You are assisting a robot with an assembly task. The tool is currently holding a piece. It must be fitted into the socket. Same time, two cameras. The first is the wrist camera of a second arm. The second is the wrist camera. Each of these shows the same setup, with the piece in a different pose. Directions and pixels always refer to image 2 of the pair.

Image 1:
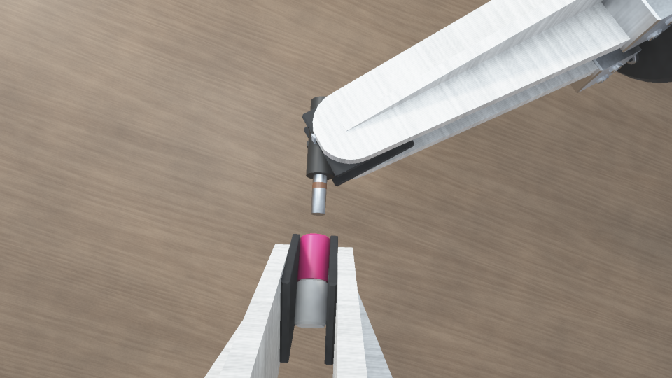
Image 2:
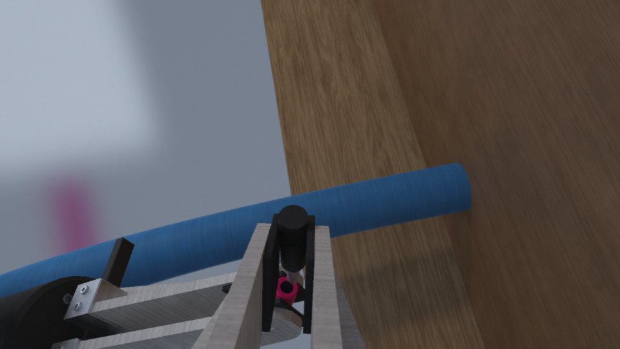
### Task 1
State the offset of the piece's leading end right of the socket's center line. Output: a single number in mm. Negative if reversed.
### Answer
1
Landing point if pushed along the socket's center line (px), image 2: (289, 288)
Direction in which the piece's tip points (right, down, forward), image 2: [-0.03, 0.66, 0.75]

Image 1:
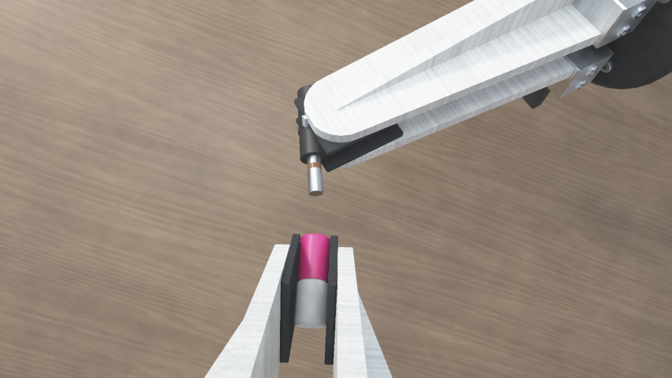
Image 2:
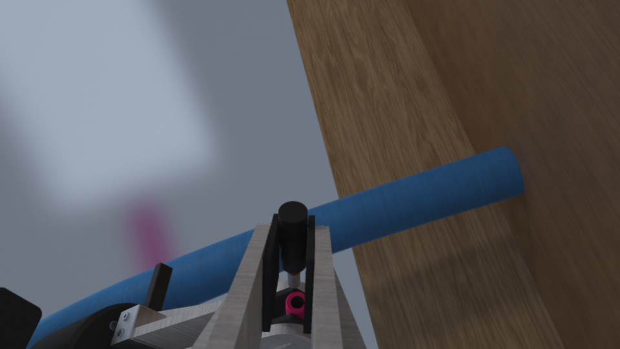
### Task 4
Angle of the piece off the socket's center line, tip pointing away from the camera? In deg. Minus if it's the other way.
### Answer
-6
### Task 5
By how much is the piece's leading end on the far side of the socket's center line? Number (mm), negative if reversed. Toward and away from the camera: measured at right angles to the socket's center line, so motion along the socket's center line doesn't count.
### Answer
1
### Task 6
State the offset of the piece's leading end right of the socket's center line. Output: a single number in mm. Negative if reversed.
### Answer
-1
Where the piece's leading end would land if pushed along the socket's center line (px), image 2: (294, 300)
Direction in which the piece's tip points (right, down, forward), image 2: [-0.02, 0.74, 0.67]
